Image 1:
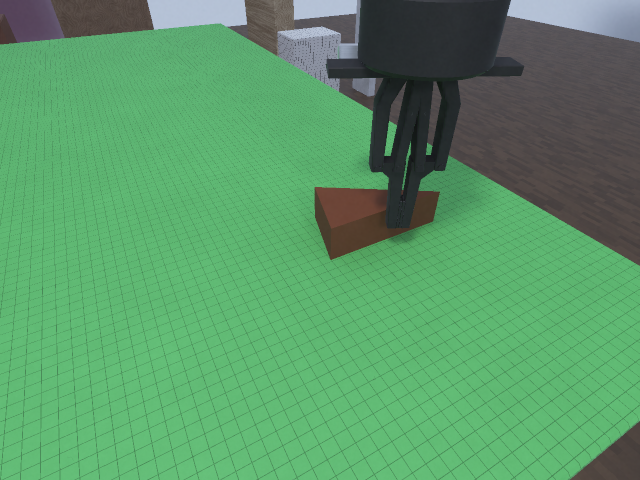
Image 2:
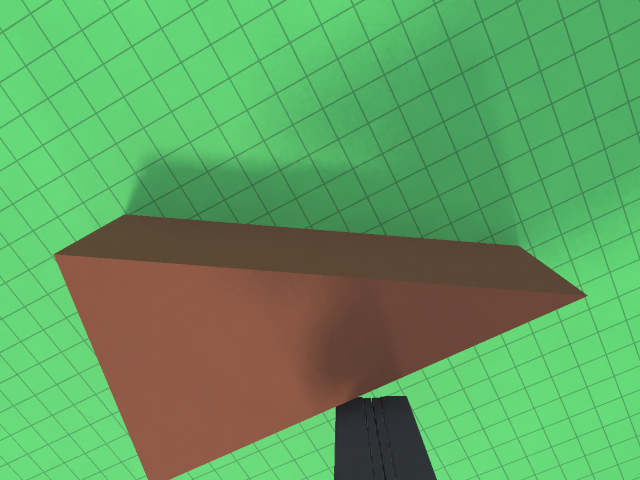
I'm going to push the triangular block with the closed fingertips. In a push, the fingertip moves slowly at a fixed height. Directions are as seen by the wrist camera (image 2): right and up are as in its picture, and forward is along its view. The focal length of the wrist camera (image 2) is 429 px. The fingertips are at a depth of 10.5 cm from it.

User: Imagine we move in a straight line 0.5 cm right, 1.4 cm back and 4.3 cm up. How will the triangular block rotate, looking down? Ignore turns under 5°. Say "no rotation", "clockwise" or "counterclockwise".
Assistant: counterclockwise

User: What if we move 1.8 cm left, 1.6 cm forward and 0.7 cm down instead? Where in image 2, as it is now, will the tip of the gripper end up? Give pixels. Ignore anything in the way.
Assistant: (299, 417)

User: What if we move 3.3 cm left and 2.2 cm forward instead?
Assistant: (249, 383)

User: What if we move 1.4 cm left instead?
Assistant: (314, 413)

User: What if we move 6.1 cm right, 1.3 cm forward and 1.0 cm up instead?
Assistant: (586, 360)
